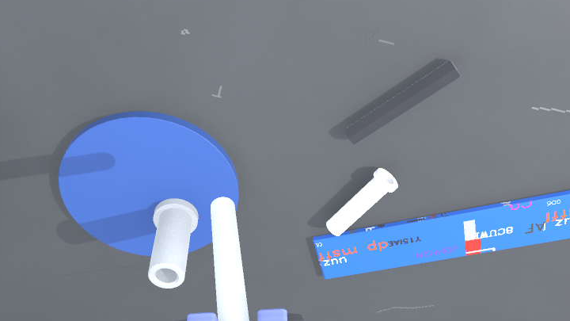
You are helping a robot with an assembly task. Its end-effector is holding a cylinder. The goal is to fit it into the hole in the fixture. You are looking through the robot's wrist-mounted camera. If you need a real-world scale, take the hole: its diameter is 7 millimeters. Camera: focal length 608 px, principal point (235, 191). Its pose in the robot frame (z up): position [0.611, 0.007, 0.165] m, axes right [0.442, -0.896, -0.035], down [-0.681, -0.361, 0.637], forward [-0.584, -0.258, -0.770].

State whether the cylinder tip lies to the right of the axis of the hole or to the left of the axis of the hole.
Right
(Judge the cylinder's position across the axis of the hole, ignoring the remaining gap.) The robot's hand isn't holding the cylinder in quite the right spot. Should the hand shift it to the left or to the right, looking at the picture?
It should shift it to the left.
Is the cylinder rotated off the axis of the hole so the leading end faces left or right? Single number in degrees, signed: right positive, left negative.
-5
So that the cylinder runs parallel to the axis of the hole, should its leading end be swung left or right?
Right
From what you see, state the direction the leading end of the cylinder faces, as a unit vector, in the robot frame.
[-0.14, 0.05, -0.99]
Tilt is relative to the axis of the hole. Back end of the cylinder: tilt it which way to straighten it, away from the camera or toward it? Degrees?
Away from the camera, 7°
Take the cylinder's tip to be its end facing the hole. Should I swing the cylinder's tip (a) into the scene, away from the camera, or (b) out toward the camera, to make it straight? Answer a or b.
b
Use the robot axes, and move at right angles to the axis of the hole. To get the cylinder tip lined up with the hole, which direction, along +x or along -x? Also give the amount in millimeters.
-x, 40 mm
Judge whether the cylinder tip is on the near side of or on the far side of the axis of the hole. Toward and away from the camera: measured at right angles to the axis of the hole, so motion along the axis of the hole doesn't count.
Near side
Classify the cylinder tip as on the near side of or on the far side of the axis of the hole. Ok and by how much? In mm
Near side, 37 mm
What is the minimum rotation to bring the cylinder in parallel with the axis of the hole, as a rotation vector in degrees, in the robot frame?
[-3, -8, 0]
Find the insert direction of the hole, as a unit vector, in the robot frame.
[0.00, 0.00, -1.00]
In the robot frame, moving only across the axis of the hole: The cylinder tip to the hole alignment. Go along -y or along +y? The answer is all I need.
+y
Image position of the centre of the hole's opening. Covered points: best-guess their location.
(166, 277)
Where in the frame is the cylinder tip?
(222, 207)
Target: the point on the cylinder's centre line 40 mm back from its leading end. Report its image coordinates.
(232, 310)
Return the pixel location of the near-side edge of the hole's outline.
(166, 269)
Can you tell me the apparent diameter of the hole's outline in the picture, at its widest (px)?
22 px
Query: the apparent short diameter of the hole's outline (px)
15 px
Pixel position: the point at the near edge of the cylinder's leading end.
(224, 197)
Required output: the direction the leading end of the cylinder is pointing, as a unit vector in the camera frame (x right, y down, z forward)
[-0.07, -0.55, 0.83]
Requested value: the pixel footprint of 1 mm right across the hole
3.1
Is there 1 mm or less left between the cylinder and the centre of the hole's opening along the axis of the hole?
No
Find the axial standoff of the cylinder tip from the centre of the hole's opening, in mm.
5 mm
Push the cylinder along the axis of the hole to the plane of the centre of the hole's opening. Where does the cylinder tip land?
(223, 194)
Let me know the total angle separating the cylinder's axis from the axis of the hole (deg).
9 degrees
